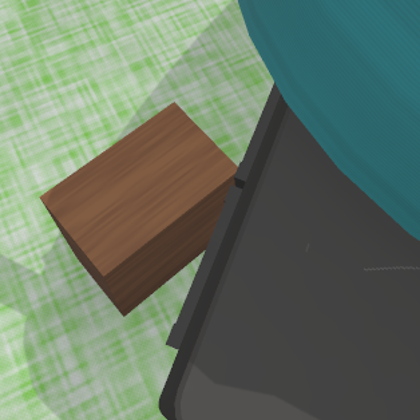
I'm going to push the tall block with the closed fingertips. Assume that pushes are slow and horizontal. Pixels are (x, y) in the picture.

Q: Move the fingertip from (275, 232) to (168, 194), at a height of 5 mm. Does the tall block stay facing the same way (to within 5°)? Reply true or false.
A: false
